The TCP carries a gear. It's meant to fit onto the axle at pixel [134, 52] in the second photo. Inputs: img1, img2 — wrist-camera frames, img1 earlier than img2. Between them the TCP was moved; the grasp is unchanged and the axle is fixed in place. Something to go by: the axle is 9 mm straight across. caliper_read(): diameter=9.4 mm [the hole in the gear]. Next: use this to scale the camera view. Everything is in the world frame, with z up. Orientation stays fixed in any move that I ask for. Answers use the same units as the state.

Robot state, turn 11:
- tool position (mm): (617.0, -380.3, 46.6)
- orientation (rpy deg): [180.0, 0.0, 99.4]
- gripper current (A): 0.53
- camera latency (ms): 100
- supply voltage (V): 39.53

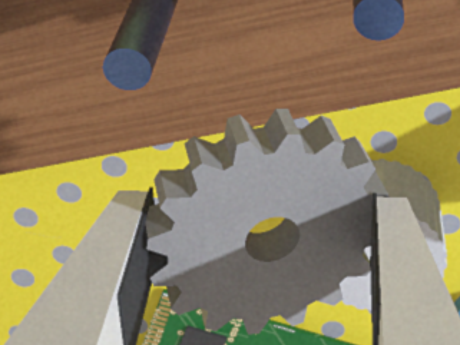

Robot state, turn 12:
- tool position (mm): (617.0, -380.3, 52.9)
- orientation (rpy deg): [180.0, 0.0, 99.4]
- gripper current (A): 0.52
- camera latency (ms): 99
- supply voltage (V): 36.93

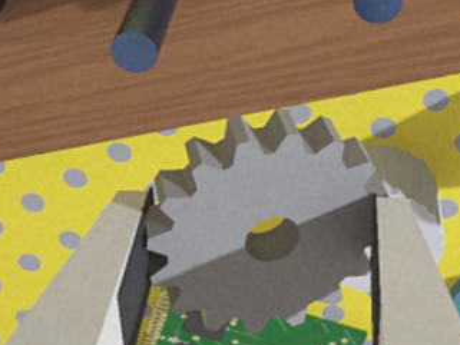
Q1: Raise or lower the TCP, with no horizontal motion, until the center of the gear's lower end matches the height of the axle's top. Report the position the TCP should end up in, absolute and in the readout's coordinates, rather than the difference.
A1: (617.0, -380.3, 27.7)
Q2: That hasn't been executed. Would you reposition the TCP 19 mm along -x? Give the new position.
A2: (598.0, -380.3, 52.9)
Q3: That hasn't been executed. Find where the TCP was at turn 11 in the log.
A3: (617.0, -380.3, 46.6)
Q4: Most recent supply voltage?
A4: 36.93 V
